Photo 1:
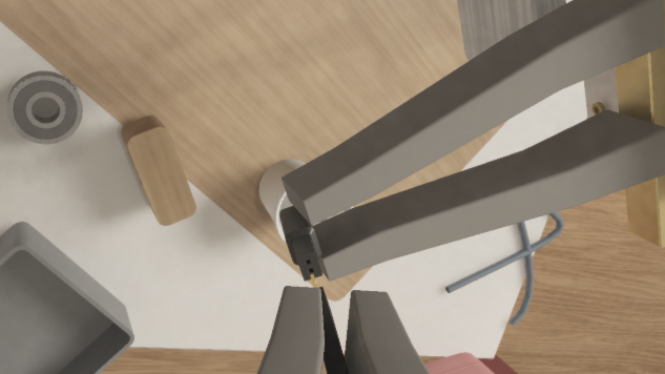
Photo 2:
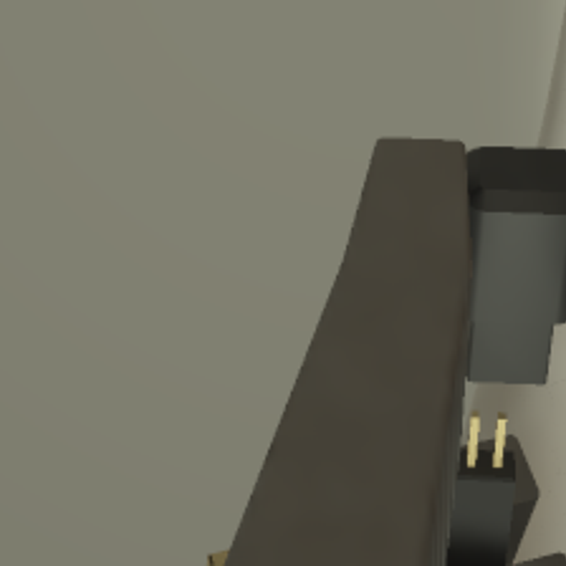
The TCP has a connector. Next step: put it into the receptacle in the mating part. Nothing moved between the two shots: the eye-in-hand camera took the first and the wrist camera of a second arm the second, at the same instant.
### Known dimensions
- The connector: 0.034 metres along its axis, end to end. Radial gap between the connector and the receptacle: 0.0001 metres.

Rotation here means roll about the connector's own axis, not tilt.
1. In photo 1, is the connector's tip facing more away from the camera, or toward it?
away
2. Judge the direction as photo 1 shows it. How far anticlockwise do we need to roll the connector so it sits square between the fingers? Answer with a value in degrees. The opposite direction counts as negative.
-21
